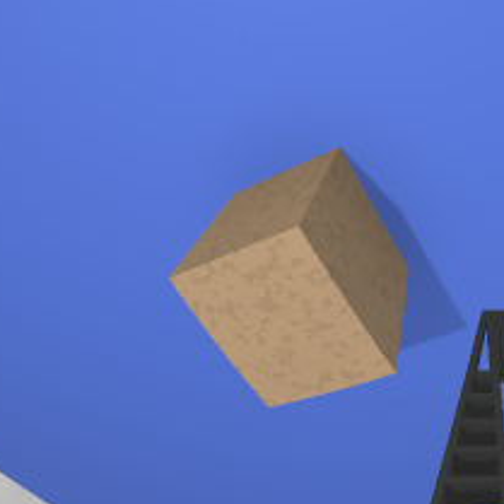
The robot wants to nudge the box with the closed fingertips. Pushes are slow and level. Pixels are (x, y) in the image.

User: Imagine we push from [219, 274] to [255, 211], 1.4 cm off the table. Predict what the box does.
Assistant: It slides, and turns clockwise by about 35° (seen from above).
